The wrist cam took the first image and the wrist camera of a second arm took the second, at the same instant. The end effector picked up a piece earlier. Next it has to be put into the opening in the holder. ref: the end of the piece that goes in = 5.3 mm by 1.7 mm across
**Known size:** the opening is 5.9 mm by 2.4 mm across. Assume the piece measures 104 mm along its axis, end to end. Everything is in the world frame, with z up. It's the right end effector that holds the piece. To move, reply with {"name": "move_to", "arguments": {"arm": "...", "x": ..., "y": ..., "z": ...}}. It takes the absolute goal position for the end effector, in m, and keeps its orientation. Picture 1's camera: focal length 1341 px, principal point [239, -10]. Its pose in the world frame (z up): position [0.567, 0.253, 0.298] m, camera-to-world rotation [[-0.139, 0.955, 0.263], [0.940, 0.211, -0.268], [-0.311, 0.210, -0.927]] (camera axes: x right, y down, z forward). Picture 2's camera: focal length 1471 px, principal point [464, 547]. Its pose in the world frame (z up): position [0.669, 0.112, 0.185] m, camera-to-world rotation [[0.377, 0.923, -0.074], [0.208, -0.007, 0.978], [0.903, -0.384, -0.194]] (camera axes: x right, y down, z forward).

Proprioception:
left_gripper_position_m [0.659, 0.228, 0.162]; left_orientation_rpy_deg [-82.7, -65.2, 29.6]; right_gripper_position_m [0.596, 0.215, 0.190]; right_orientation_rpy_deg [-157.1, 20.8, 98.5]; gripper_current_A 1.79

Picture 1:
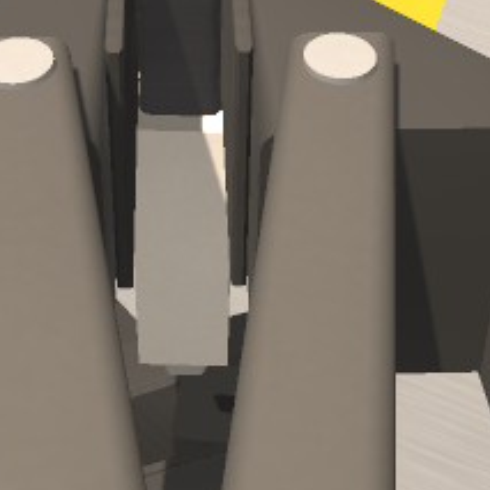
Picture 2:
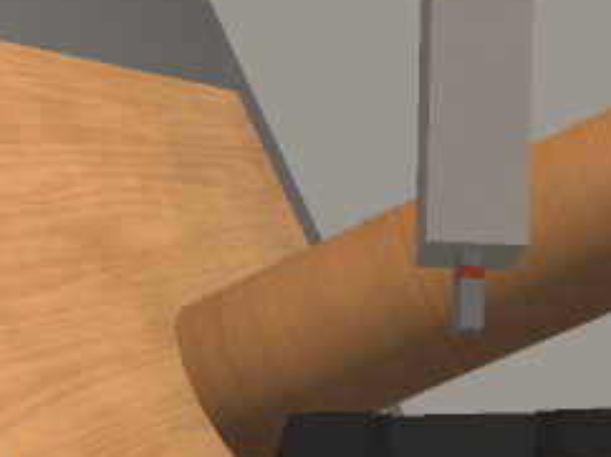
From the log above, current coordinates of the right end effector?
[0.596, 0.215, 0.190]
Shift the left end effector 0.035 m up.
{"name": "move_to", "arguments": {"arm": "left", "x": 0.659, "y": 0.228, "z": 0.197}}
